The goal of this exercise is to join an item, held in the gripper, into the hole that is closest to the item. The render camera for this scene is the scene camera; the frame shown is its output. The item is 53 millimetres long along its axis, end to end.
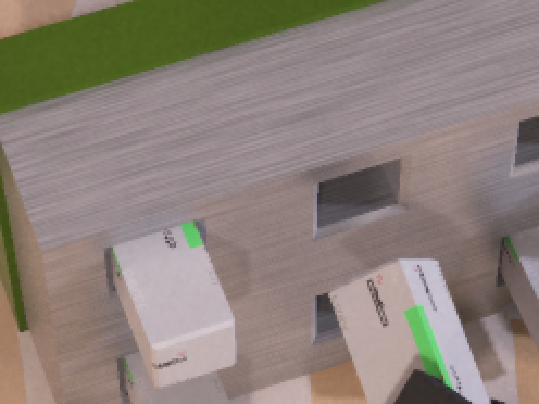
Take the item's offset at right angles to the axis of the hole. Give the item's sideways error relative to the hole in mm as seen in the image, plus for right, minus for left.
-3 mm

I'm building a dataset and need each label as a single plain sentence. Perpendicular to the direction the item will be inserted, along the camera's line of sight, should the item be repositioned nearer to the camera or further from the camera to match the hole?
It should be repositioned nearer to the camera.

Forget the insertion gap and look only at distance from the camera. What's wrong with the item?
Too far from the camera.

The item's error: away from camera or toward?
Away from the camera.

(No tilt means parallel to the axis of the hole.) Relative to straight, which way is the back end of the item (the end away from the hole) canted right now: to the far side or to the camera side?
Far side

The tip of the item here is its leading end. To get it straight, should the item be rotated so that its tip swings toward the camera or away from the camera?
Away from the camera
